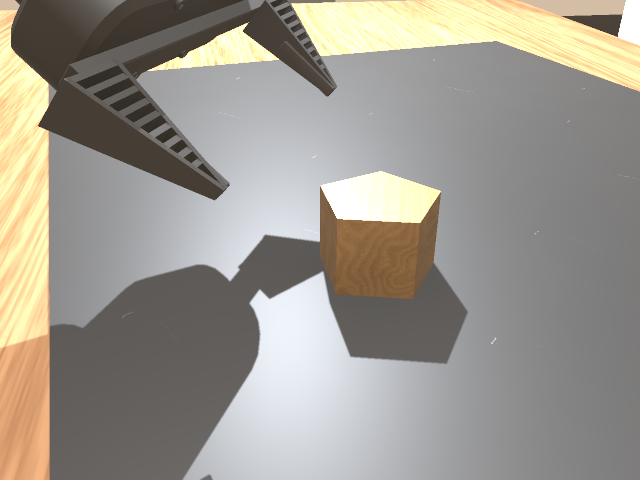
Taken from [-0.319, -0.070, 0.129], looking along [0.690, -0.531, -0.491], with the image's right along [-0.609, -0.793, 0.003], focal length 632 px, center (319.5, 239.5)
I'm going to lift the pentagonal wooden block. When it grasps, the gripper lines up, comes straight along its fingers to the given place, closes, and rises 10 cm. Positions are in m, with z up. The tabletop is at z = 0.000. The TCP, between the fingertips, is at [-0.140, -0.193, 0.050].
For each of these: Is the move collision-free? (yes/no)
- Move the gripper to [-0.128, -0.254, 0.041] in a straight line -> yes
